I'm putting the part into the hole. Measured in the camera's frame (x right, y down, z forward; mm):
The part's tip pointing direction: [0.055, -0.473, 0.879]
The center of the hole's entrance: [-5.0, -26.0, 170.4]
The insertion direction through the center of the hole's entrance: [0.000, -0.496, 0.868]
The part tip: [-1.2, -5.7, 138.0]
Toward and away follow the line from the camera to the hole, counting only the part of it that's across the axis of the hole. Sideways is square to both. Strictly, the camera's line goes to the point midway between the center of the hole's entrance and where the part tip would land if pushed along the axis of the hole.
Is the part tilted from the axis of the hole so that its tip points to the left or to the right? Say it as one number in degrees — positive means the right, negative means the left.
3
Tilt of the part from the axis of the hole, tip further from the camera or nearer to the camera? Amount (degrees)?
1° further
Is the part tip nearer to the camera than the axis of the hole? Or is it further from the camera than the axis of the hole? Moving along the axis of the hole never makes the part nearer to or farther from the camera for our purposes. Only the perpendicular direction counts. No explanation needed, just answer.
further
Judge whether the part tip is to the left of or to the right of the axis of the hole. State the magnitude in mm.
3.9 mm right
